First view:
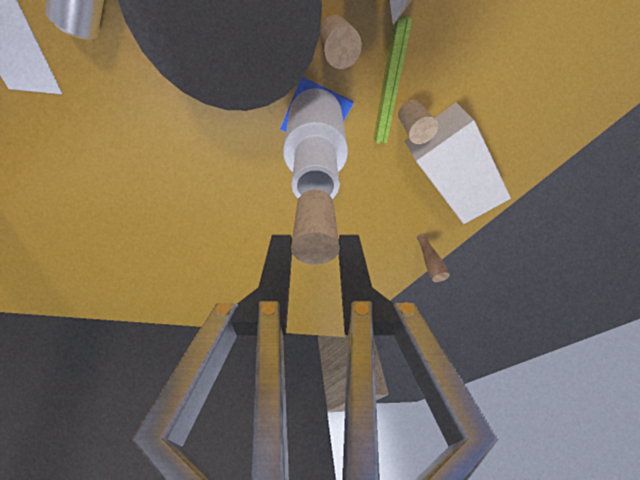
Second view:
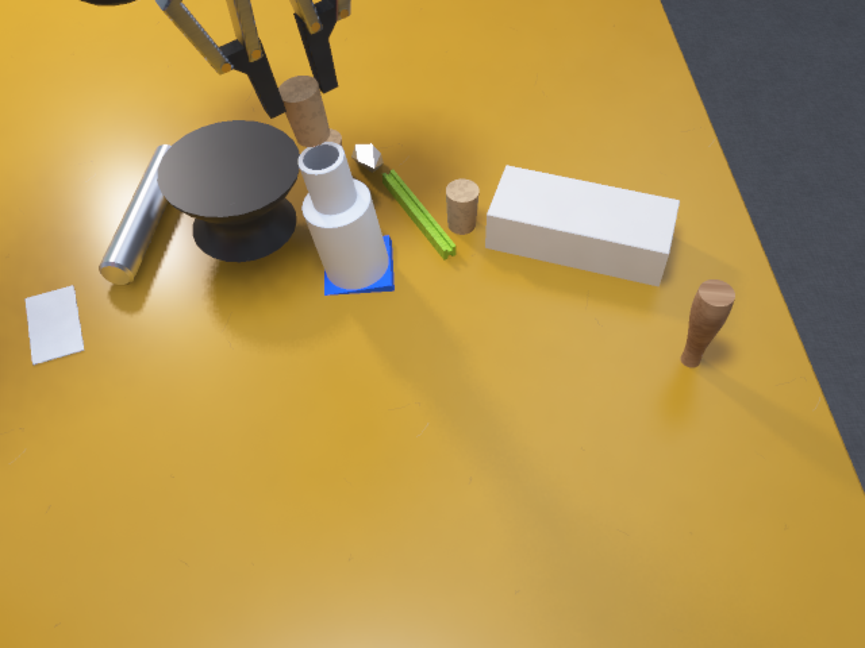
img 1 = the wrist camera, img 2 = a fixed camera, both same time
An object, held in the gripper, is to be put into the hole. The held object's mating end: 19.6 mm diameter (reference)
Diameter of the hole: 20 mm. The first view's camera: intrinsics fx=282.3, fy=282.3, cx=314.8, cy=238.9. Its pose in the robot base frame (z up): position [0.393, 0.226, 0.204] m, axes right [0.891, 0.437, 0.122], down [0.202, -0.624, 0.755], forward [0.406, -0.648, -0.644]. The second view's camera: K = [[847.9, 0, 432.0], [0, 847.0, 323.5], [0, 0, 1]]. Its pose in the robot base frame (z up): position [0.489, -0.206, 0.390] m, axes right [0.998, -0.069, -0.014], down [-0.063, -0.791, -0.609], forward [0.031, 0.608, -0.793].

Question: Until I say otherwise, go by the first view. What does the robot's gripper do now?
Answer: It's lined up and straight, so slide it straight in.
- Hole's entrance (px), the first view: (315, 186)
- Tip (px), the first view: (315, 204)
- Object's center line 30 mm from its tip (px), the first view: (315, 249)
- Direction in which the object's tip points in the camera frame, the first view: [0.00, -0.73, 0.69]
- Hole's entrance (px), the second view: (321, 157)
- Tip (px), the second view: (313, 135)
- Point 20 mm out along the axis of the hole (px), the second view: (311, 128)
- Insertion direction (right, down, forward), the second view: [0.15, 0.59, 0.79]
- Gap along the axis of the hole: 15.2 mm
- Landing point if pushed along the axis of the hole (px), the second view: (320, 157)
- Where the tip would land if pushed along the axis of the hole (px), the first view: (315, 186)
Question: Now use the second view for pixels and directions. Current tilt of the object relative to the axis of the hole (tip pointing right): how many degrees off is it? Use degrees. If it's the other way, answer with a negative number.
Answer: 0
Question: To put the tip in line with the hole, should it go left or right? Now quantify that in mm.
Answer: Right, 0.1 mm
